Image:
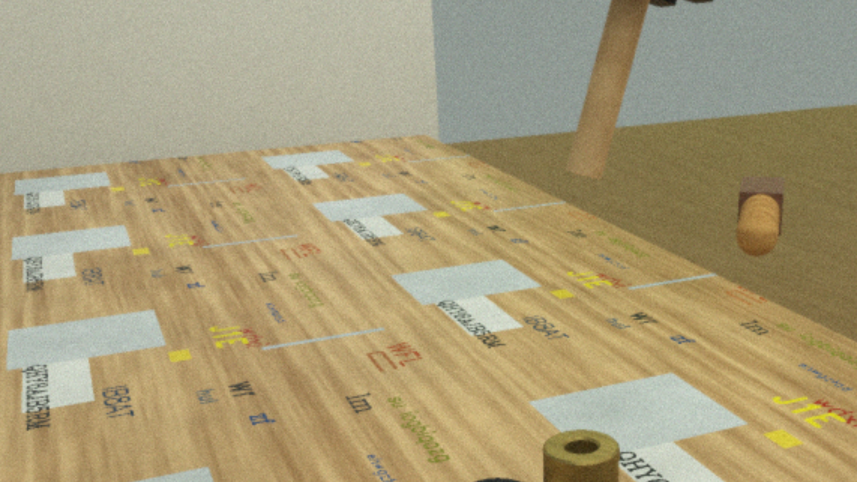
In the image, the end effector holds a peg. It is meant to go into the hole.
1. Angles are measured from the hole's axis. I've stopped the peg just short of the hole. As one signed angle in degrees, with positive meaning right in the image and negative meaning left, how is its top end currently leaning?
16°
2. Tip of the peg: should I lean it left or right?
Right.
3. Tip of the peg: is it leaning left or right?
Left.
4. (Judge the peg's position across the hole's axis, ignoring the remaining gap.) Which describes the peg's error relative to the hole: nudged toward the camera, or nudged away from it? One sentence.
It's nudged toward the camera.
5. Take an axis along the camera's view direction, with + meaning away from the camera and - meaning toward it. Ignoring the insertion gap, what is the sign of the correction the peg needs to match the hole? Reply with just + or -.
+
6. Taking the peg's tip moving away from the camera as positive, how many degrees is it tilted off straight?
-12°
